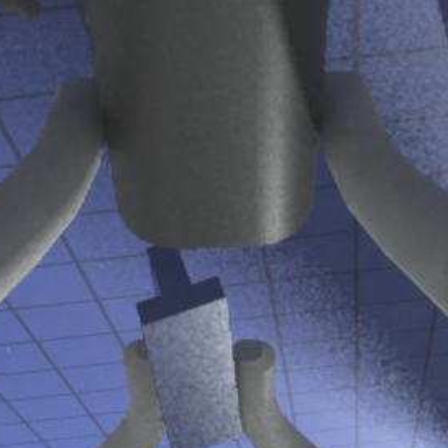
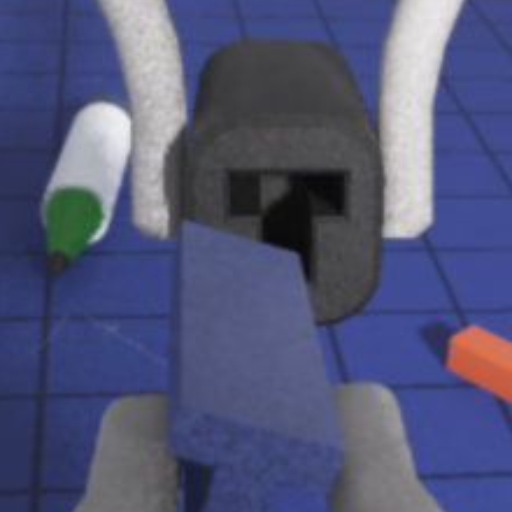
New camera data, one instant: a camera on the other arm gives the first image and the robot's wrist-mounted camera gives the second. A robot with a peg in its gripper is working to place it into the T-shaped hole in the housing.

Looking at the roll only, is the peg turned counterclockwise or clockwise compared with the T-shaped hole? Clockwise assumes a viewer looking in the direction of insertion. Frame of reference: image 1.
clockwise

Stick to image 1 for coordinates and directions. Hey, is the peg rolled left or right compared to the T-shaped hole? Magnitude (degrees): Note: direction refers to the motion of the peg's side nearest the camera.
right, 18°

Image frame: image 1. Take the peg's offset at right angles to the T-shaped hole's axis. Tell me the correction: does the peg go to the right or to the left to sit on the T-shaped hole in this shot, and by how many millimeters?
To the right, 7.8 millimeters

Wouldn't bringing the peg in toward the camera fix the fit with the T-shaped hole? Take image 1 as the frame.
No

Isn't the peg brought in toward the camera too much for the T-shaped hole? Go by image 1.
Yes

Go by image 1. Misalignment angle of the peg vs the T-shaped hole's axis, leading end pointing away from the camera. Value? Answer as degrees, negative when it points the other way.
+1

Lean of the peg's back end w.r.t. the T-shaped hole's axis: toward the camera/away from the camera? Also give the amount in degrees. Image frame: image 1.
toward, 1°

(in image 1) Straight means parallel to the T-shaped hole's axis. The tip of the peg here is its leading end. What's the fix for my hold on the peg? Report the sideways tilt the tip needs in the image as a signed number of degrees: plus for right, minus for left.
2°
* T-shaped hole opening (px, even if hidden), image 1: [217, 161]
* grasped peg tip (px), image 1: [172, 276]
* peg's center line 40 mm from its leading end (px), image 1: [194, 398]
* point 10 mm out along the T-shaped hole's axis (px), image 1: [219, 206]
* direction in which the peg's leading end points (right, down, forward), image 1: [-0.05, -0.71, -0.70]
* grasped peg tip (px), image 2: [223, 291]
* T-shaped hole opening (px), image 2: [286, 230]
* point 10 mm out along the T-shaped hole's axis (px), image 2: [288, 256]
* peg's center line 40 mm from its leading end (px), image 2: [234, 458]
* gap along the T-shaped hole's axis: 25.6 mm
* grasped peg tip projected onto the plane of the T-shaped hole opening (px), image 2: [226, 219]
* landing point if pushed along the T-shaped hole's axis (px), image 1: [160, 172]

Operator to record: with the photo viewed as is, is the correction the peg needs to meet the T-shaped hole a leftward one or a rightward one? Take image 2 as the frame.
Rightward

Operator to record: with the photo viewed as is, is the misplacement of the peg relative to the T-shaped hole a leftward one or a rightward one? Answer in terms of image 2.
Leftward
